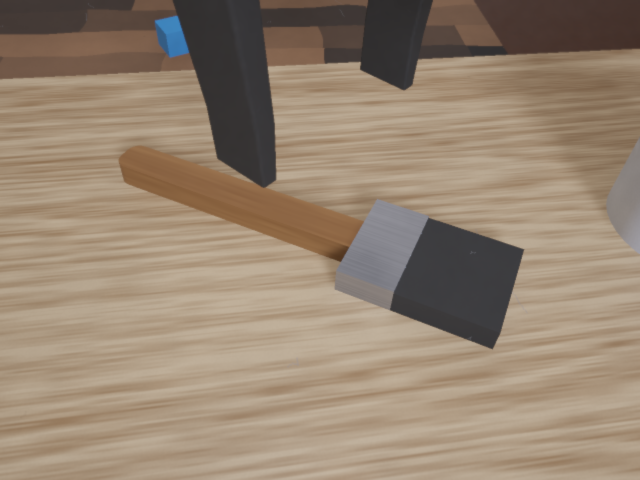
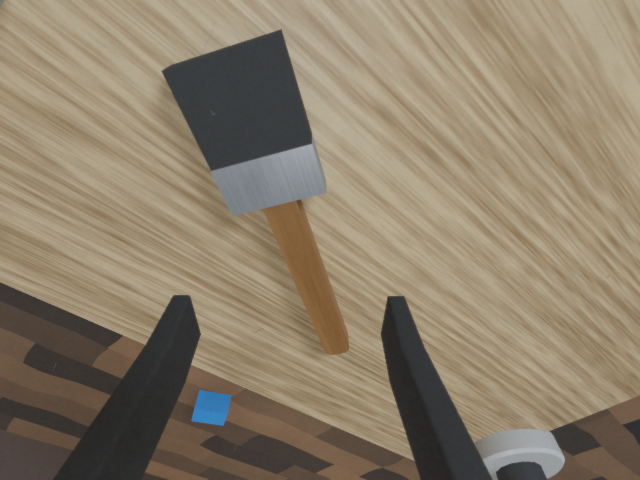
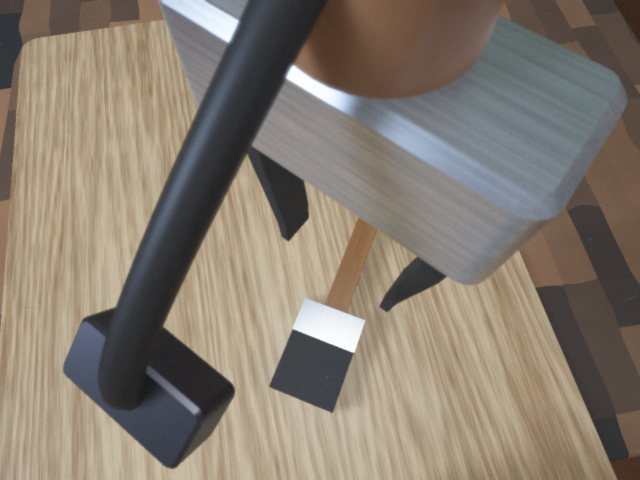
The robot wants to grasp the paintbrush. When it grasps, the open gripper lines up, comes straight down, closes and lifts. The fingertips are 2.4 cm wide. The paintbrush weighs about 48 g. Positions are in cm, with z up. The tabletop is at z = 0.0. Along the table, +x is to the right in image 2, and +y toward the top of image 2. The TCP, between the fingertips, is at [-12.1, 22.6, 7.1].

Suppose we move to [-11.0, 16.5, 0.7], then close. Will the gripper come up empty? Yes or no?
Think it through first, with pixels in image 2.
Open fingertips: [259, 303] and [375, 304]
Their height above the table: 0.7 cm
Way in: clear.
The fingers overlap it by 0.5 cm from their tips.
Width at the pads: 2.3 cm
Once gripped, the pads press on it head-on.
Weight: about 48 g
Center of mass: [283, 206], 7.5 cm horizontally from the middle of where it's gripped
The pads can hold that.
Answer: No
